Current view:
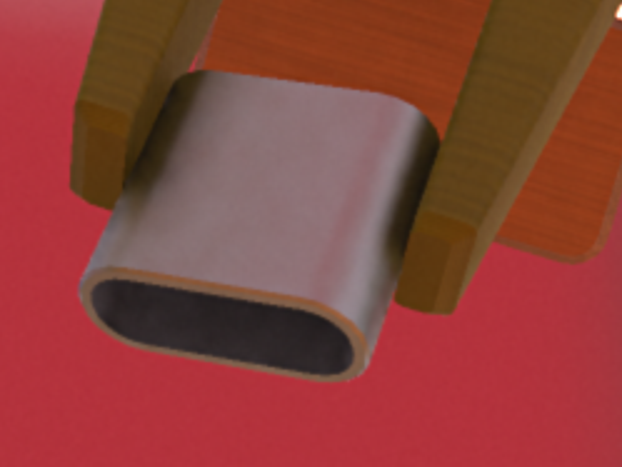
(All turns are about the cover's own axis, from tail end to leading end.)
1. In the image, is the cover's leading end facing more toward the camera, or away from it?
toward

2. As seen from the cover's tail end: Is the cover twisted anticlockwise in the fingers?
no
